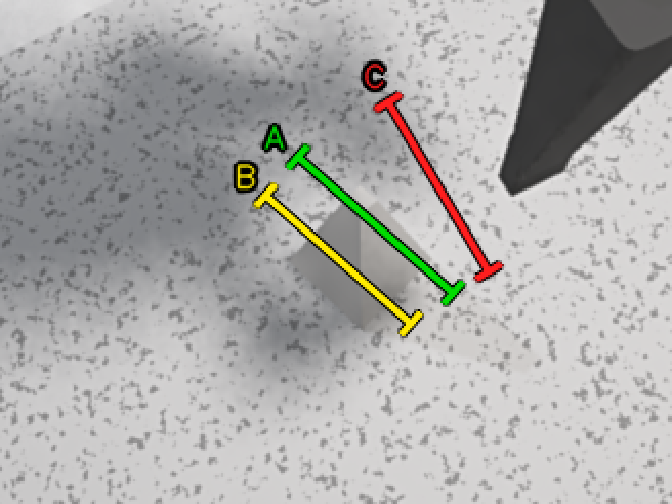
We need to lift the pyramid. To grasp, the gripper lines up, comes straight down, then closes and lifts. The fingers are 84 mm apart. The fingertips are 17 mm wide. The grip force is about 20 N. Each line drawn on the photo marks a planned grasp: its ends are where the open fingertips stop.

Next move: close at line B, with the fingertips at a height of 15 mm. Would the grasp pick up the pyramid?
Yes
